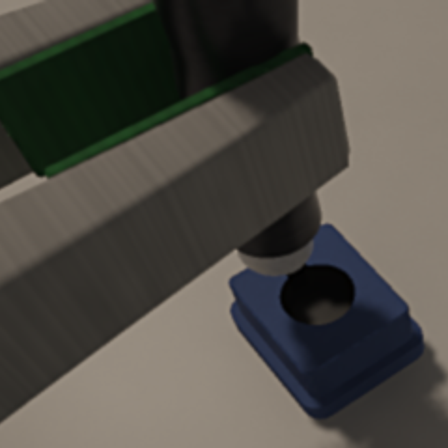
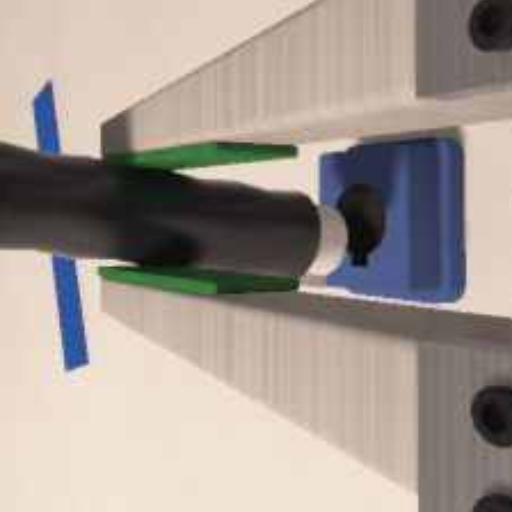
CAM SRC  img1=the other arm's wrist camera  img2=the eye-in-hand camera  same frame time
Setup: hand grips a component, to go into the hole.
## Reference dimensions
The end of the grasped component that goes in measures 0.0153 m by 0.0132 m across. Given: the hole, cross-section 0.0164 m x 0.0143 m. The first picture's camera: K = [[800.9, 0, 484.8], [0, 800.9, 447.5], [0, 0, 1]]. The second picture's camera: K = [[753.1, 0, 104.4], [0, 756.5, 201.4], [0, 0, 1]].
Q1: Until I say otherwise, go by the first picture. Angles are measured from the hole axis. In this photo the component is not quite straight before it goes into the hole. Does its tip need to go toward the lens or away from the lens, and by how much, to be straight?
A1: Toward the lens, 5°
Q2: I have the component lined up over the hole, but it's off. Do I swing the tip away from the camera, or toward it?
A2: Toward the camera.
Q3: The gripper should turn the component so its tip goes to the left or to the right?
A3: So the tip goes to the right.
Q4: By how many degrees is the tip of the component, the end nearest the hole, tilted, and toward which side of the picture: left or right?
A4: 5° to the left
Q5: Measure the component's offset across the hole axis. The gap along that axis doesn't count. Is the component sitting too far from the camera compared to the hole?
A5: Yes
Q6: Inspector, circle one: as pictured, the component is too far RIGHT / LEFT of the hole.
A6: Left
